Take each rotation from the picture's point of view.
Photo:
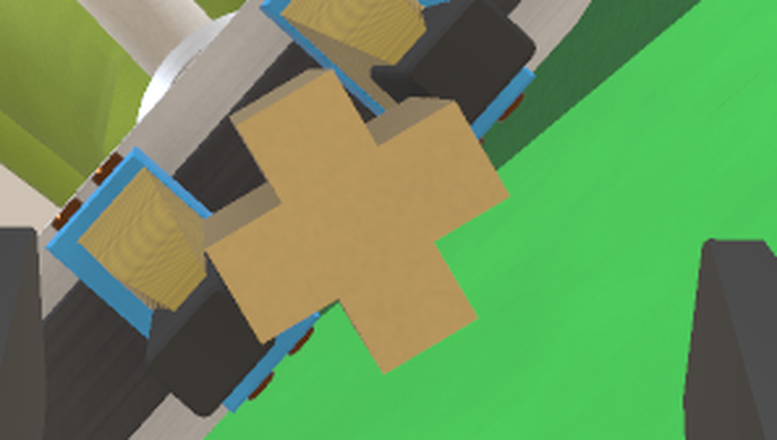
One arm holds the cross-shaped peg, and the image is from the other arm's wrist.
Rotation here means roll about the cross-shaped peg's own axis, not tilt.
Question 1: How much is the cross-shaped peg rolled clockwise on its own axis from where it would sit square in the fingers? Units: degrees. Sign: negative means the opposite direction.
17
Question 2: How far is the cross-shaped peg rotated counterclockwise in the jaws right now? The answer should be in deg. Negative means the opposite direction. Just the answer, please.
-17
